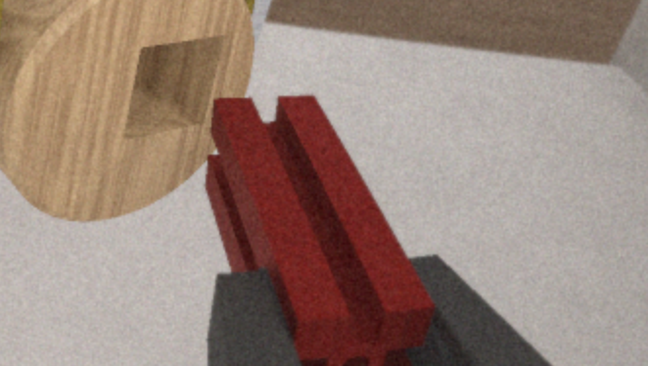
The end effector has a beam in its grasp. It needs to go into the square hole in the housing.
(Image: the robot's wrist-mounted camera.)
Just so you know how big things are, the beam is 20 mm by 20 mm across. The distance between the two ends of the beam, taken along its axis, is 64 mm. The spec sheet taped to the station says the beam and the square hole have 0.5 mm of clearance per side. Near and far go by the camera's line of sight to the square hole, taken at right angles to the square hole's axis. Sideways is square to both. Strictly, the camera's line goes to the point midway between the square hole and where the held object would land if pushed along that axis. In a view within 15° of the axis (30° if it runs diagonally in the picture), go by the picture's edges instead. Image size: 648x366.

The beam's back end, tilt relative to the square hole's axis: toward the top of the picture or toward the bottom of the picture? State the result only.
Down
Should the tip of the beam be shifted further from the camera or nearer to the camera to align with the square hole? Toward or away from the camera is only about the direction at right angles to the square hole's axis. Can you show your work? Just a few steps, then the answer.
Tip at (259, 141), square hole at (174, 87)
Gap along the axis ≈ 18.2 mm
Pushed straight in, it lands at (203, 98)
Its miss has a component of 29.8 px further from the camera
Scale that way ≈ 3.16 px/mm
Offset = 29.8 / 3.16 = 9.4 mm
=> Nearer
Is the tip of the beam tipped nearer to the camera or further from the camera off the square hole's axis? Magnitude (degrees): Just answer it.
Further, 23°
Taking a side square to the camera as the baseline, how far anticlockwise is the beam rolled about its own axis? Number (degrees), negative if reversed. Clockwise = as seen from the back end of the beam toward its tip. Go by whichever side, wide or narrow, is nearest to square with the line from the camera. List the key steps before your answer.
Across its tip, its midline runs from (209, 143) to (307, 139)
Square to the camera, that would run from (212, 162) to (305, 120)
So it's rolled about 26° clockwise
=> -26
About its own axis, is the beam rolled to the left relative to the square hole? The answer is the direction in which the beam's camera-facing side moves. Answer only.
Yes
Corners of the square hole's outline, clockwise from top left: (140, 47), (224, 34), (203, 123), (122, 140)
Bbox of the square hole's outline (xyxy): [122, 34, 224, 140]
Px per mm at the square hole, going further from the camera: 3.3
